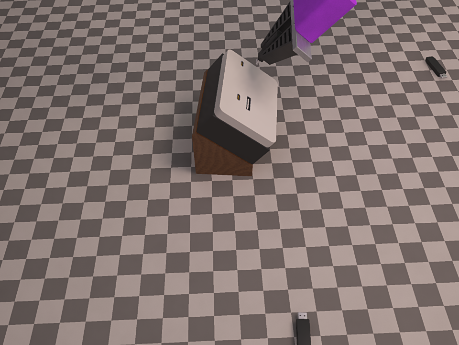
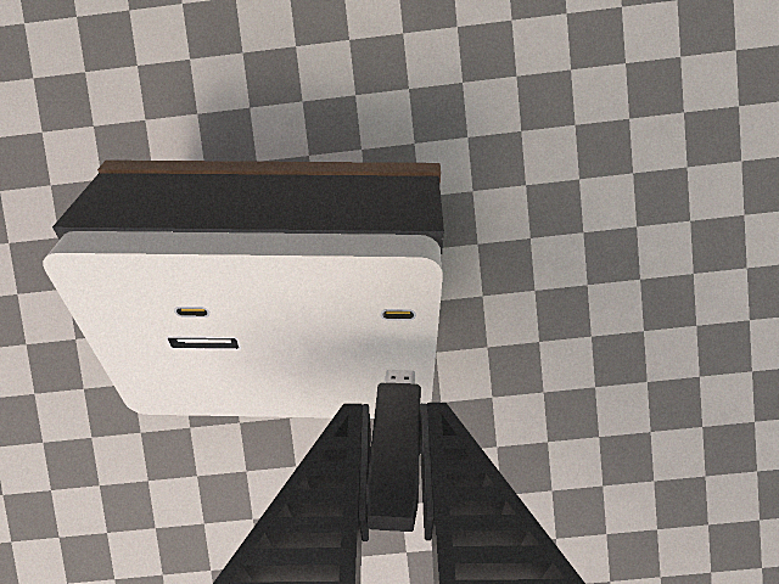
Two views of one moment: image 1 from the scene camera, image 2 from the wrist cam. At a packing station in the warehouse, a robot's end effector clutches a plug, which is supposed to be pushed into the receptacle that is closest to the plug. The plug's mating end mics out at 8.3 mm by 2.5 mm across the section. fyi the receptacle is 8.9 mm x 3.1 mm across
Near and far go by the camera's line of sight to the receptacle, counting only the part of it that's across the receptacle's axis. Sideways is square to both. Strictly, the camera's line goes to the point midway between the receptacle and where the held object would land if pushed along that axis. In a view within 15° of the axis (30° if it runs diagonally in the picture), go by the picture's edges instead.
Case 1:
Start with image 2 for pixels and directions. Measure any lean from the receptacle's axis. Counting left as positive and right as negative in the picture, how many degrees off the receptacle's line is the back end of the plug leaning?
2.4°
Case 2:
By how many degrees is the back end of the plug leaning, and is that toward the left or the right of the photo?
2.4°, toward the left.
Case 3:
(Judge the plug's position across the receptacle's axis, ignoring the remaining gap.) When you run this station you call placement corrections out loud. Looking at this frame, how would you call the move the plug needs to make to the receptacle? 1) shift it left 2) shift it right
1
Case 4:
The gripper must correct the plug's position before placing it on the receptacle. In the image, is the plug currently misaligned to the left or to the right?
To the right
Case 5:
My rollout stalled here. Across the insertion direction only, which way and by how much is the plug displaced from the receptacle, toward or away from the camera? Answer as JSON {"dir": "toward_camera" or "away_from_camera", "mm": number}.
{"dir": "away_from_camera", "mm": 11.6}
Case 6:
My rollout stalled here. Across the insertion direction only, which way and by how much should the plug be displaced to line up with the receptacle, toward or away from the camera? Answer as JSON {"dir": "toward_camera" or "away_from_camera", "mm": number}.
{"dir": "toward_camera", "mm": 11.6}
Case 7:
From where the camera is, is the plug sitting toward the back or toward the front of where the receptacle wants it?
back
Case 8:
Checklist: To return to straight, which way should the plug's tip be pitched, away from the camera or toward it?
The tip should be pitched 5.6° toward the camera.
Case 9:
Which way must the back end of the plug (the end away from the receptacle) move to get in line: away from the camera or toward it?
Away from the camera
